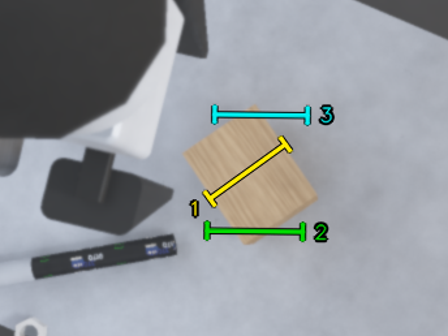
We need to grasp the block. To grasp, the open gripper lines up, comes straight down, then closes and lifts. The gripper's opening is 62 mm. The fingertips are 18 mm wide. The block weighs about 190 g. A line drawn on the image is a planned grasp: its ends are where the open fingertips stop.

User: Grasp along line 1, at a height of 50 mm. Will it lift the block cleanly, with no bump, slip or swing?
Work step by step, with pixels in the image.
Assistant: Open fingertips: (209, 198) and (285, 144)
Way in: clear.
The fingers overlap it by 32 mm from their tips.
Width at the pads: 56 mm
Once gripped, the pads press on it head-on.
Weight: about 190 g
Center of mass: (253, 178), 5 mm horizontally from the middle of where it's gripped
The pads can hold that.
Answer: Yes
